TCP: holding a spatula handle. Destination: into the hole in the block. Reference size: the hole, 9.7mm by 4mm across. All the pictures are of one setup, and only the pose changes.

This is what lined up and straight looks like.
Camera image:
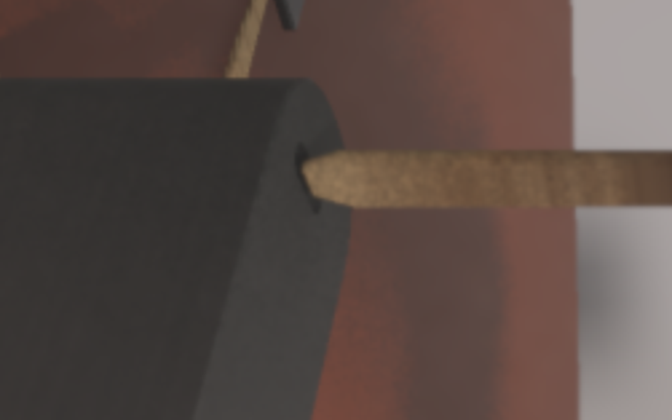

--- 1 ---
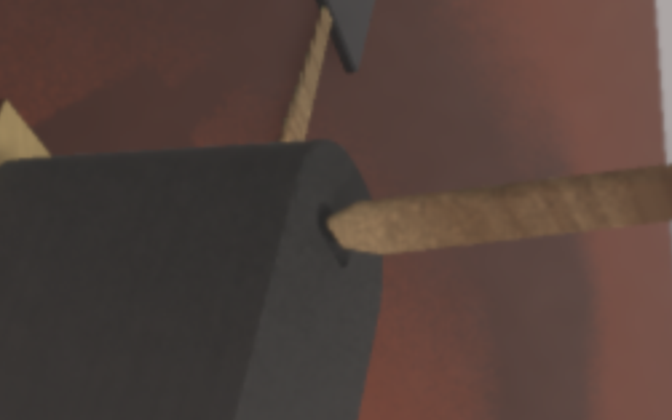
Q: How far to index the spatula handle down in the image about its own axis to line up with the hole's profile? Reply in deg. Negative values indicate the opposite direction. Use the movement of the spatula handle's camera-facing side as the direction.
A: 1
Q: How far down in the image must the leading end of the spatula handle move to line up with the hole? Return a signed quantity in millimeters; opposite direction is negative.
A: 0
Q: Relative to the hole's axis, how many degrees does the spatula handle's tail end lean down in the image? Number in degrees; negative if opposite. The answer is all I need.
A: -3
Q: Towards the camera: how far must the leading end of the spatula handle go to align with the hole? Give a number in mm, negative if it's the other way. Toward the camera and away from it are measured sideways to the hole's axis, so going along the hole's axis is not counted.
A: 0
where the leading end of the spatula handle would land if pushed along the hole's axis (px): (334, 232)
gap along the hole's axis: 0 mm
